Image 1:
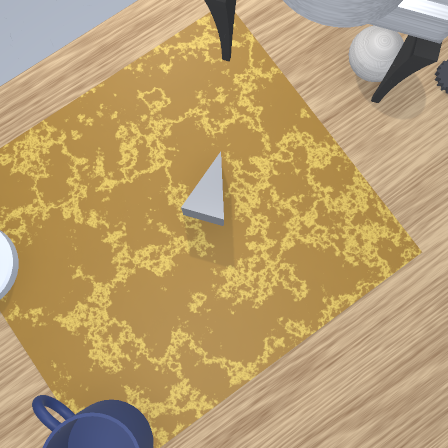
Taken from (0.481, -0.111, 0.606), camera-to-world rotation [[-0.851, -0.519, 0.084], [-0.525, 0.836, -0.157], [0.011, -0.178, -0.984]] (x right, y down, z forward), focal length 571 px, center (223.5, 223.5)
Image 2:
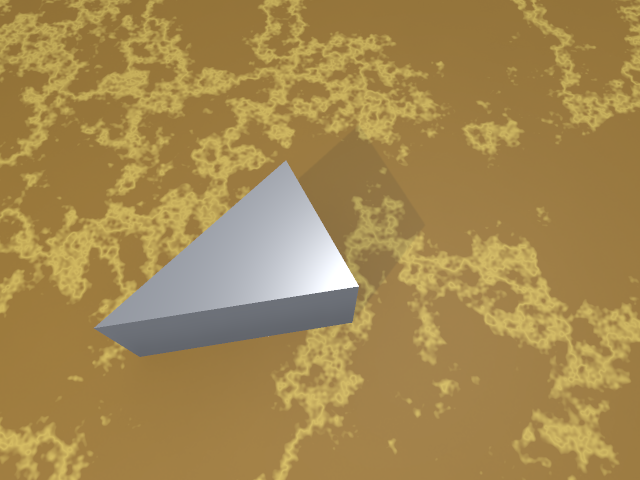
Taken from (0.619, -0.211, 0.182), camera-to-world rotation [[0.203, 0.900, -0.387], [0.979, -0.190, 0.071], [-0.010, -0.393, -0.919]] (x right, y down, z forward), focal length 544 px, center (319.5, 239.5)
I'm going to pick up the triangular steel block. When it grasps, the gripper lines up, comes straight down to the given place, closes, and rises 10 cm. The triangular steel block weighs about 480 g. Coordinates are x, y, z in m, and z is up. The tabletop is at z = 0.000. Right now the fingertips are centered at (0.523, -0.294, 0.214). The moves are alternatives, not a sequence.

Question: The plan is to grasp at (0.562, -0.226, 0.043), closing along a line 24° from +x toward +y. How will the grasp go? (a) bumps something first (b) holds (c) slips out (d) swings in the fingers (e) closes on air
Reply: e

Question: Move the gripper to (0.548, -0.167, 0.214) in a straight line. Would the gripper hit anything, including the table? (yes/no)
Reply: no

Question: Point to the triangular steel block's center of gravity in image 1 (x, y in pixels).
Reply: (209, 196)

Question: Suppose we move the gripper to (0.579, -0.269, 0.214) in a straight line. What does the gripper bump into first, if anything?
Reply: Nothing

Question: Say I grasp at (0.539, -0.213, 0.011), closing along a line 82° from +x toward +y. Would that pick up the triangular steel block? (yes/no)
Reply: no

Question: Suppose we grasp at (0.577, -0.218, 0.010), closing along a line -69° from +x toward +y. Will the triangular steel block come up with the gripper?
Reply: No.

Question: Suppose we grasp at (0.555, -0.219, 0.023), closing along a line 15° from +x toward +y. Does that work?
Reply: Yes

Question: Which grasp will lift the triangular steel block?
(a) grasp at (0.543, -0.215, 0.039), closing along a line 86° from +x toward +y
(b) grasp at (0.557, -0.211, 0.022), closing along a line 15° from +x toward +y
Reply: (b)

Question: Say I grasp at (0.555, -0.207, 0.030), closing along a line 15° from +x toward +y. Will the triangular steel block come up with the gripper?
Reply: Yes.

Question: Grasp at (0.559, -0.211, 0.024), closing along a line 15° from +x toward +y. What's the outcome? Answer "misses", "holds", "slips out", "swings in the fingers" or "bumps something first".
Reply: holds

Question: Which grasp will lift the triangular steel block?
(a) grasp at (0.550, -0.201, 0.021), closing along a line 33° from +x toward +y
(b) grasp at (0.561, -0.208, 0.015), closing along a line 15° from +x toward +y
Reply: (b)
